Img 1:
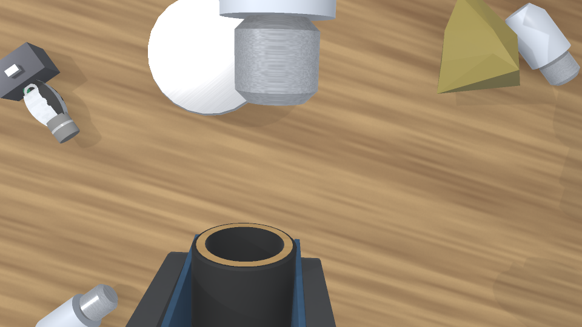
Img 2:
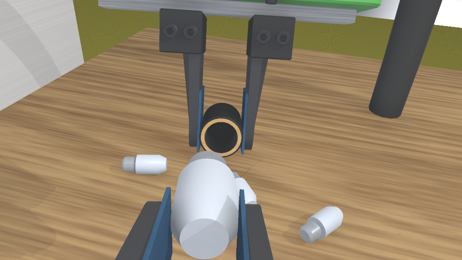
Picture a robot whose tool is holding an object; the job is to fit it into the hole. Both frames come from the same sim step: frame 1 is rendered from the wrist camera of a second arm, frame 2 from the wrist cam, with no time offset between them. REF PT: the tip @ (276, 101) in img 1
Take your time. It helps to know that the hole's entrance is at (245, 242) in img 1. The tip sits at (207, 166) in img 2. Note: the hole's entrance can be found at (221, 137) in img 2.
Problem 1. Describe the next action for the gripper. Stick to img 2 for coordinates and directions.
Tilt the object's tail end 2 deg left, pivoting on its tip. Move the object 4.4 mm right and 1.7 mm toward the camera. Then slide it straight in.

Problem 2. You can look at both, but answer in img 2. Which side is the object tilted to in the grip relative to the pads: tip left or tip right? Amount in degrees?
Left, 2 deg

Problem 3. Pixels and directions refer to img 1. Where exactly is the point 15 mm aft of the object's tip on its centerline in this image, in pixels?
(277, 10)

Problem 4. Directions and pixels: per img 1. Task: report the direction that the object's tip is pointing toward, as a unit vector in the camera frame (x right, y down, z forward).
[-0.03, 0.96, 0.27]

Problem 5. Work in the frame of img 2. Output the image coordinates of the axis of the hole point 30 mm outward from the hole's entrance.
(219, 167)

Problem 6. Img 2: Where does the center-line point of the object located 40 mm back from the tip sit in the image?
(204, 233)

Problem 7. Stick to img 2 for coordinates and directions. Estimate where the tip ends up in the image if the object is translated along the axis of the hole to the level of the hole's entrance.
(211, 140)

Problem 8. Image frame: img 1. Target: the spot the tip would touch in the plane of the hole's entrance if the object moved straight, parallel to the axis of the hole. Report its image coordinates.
(268, 240)
